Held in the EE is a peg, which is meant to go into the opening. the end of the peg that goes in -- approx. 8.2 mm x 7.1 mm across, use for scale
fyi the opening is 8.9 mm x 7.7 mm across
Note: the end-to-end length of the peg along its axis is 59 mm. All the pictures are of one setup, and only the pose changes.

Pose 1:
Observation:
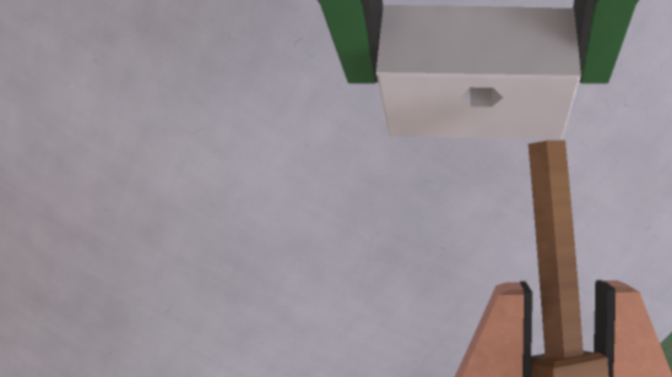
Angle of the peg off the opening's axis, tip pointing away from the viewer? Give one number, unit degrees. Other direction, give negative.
-18
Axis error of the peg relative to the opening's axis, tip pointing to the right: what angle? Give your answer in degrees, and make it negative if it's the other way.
-3
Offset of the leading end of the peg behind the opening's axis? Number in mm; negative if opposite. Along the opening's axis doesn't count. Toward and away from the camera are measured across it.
-1.3

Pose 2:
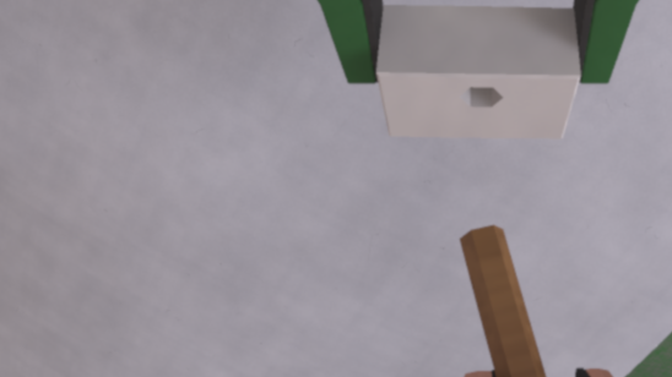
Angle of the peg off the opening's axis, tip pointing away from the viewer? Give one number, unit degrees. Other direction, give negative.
0
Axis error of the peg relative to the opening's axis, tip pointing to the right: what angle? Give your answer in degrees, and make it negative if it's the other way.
-14
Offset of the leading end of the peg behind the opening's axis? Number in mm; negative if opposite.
0.1

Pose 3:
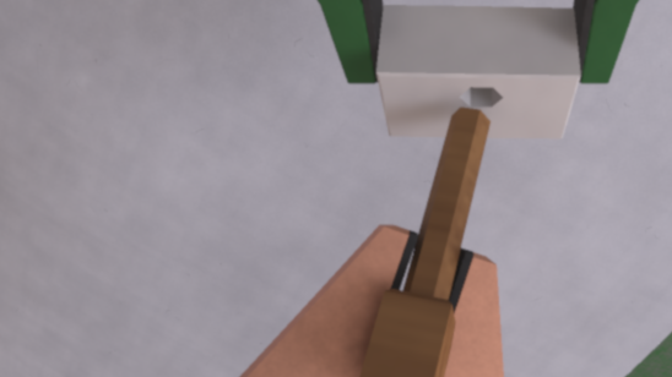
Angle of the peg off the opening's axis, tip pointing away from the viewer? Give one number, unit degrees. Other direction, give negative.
7
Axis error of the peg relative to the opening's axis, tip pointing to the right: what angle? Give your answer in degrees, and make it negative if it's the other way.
11
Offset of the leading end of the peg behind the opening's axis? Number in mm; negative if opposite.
3.4
